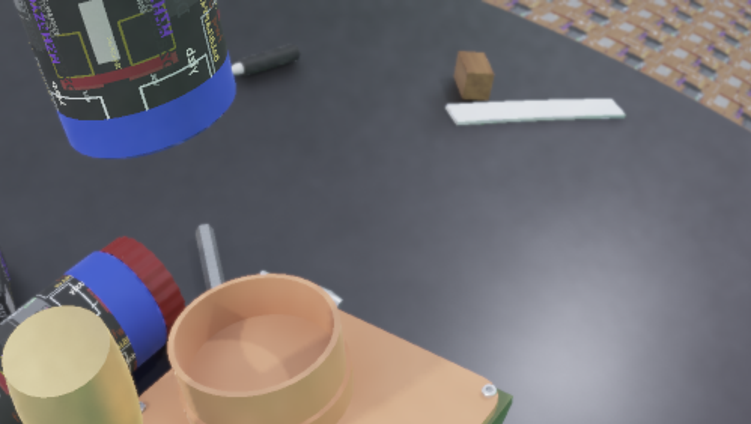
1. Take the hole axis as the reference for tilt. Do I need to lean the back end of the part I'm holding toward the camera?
No.
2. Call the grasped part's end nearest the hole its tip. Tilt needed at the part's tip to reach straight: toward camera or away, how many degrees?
Toward, 5°
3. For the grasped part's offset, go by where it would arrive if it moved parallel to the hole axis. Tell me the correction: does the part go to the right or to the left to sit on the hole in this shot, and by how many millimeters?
To the right, 12.8 millimeters
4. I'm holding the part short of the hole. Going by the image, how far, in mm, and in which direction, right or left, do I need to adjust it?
12.8 mm, right
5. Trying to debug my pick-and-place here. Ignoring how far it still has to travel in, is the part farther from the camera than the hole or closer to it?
Farther
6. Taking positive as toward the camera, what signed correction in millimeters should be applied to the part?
+6.0 mm
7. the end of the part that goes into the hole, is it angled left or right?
right
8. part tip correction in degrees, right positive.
-2
